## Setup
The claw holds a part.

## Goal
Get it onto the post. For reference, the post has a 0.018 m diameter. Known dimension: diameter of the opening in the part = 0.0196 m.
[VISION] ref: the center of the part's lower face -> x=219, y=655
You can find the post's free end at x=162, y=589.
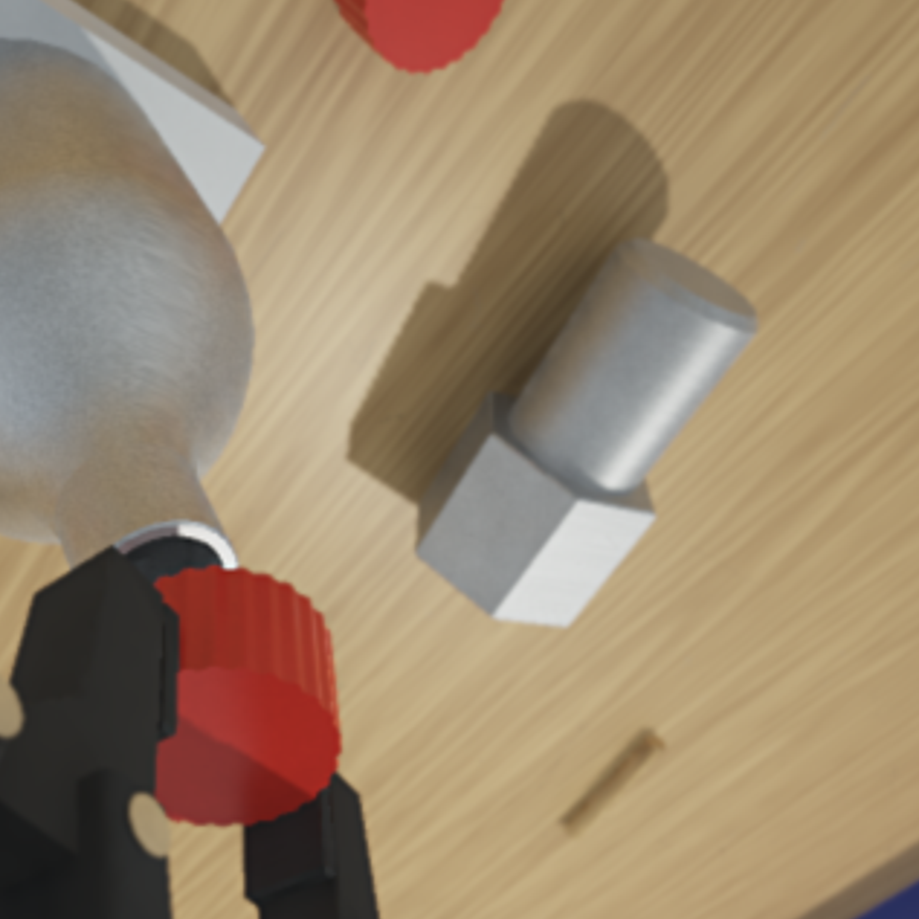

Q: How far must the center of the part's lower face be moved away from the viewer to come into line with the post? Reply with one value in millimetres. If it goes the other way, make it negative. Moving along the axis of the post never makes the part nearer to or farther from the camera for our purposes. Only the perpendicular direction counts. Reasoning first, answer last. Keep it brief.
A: Leading end at x=219, y=655, post at x=162, y=589
Gap along the axis ≈ 12.8 mm
Pushed straight on, it lands at x=182, y=574
Its miss has a component of 5.7 px toward the viewer
Scale that way ≈ 6.56 px/mm
Offset = 5.7 / 6.56 = 0.9 mm
Answer: 0.9
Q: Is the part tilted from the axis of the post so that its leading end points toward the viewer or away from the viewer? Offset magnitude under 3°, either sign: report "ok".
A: Away
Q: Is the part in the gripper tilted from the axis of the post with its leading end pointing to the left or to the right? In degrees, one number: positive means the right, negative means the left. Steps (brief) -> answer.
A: Leading end at x=219, y=655
10 mm back along its center line: x=219, y=727
If it were straight, that would be at x=250, y=726
The difference has a component of 29.2 px to the left
At about 10.25 px/mm, that's 29.2 / 10.25 = 2.8 mm
Its rear end leans asin(2.8 / 10) = 16° that way, so its leading end points to the right
Answer: 16
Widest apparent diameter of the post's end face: 162 px
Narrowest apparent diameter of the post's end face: 117 px
